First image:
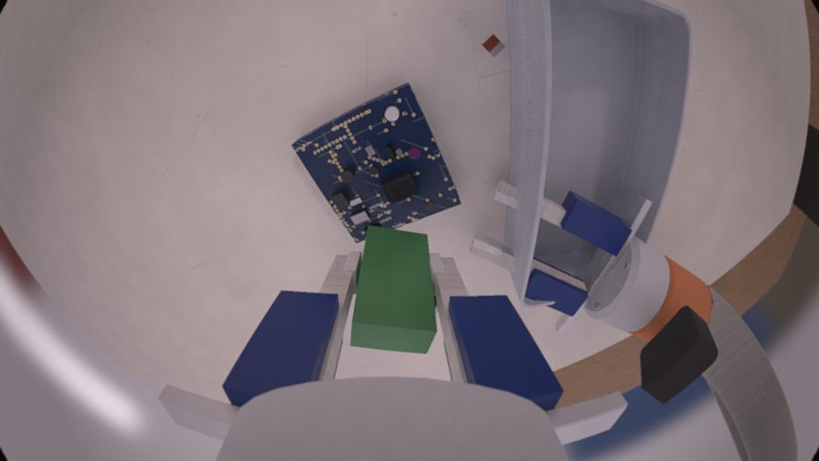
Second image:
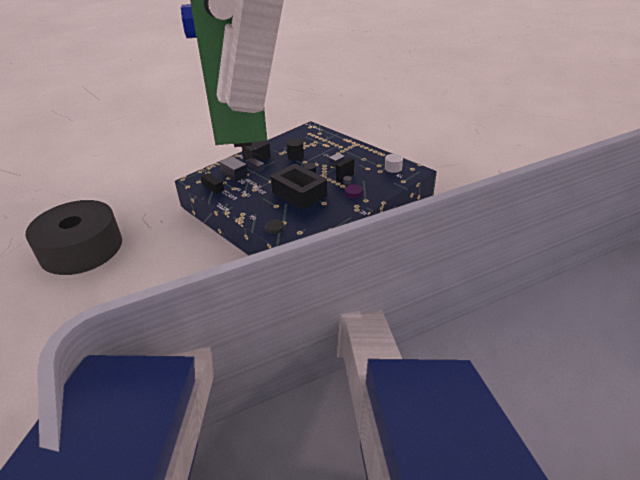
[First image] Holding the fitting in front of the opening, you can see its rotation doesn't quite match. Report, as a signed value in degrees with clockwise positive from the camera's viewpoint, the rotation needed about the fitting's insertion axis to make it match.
-35 degrees

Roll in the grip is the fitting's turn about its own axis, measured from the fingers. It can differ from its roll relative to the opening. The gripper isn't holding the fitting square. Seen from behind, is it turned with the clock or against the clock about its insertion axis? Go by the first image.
It's turned with the clock.

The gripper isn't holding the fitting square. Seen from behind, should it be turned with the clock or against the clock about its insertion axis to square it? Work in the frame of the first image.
It should be turned against the clock.

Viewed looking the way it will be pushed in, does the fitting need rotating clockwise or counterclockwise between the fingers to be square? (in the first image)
counterclockwise

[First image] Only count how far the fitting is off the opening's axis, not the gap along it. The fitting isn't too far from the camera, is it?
Yes, it is.

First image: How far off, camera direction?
18.9 mm too far from the camera.
